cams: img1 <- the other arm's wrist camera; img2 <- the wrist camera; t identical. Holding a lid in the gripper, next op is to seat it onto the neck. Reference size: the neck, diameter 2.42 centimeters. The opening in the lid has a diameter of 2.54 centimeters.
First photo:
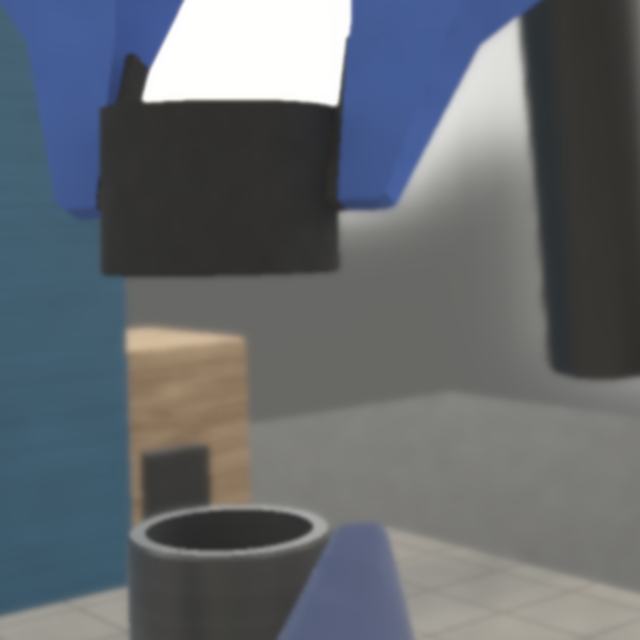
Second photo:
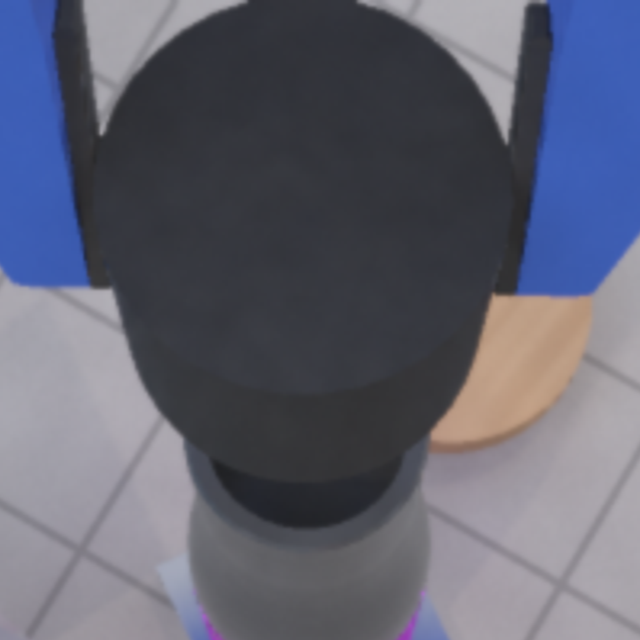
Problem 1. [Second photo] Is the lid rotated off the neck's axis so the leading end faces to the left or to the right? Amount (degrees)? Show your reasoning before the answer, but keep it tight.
Leading end at (303, 310)
10 mm back along its center line: (303, 253)
If it were straight, that would be at (302, 256)
The difference has a component of 1.1 px to the right
At about 13.8 px/mm, that's 1.1 / 13.8 = 0.1 mm
Its tail end leans asin(0.1 / 10) = 1° that way, so its leading end points to the left
Final answer: 1° left

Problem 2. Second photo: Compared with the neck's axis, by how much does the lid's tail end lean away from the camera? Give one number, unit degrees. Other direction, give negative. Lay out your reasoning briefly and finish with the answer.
If it were straight, the lid would be seen about 22° from end-on
It's seen about 23° from end-on
Its tail end leans 23 - 22 = 1° further from the camera, so its leading end points nearer to the camera
Final answer: 1

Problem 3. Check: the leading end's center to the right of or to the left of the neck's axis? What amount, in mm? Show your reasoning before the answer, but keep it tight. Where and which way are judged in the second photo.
Leading end at (303, 310), neck at (306, 428)
Gap along the axis ≈ 30.0 mm
Pushed straight on, it lands at (306, 429)
Its miss has a component of 0.0 px to the left
Scale that way ≈ 10.32 px/mm
Offset = 0.0 / 10.32 = 0.0 mm
Final answer: 0.0 mm
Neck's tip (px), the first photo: (229, 528)
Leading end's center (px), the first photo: (220, 272)
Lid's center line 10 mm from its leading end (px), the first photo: (219, 187)
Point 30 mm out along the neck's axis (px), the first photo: (221, 272)
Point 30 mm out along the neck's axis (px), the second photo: (303, 309)
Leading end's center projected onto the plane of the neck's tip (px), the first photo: (229, 528)
